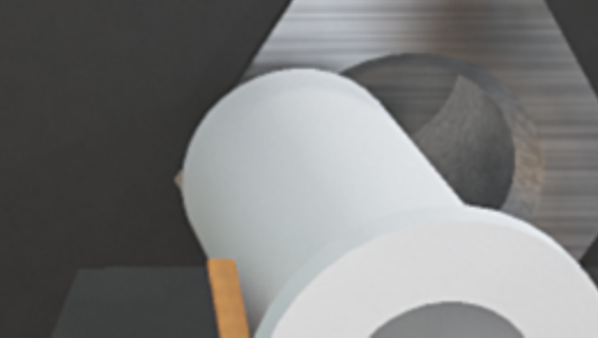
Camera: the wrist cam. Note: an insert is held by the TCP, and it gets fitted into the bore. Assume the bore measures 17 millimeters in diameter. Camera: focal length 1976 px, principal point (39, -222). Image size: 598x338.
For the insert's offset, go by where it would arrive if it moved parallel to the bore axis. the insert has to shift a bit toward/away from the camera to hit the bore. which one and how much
away, 3.9 mm
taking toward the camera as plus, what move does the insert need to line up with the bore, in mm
-3.9 mm
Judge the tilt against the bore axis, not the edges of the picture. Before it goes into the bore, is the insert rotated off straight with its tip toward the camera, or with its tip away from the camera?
It's rotated with its tip away from the camera.
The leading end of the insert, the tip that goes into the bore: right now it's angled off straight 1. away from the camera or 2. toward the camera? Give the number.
1
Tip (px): (292, 175)
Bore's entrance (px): (407, 178)
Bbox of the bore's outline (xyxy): [294, 75, 520, 277]
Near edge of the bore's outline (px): (376, 80)
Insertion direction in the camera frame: [-0.01, -0.29, 0.96]
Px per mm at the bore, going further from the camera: 11.9
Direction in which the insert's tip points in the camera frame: [-0.14, -0.21, 0.97]
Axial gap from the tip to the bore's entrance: 1.4 mm
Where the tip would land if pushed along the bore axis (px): (290, 166)
